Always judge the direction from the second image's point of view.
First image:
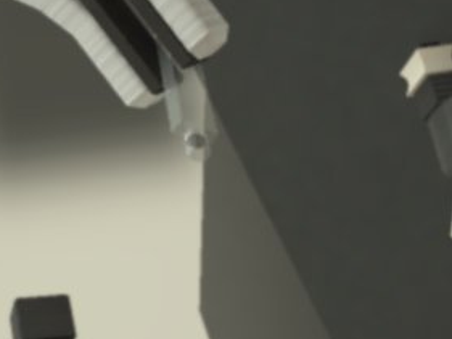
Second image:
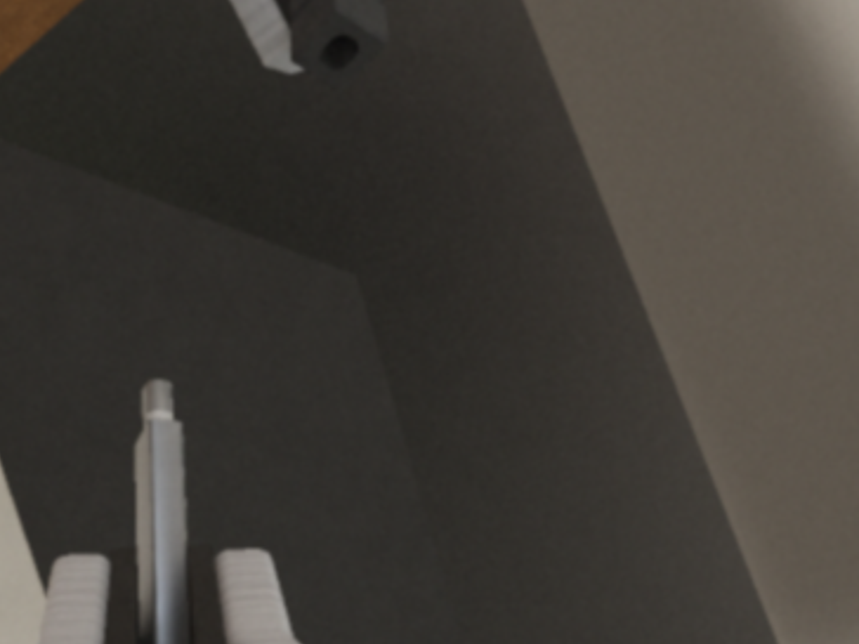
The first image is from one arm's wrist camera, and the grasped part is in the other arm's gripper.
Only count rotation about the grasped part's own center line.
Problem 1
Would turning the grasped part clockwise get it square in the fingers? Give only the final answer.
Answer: No
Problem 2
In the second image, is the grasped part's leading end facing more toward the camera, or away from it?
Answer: Away
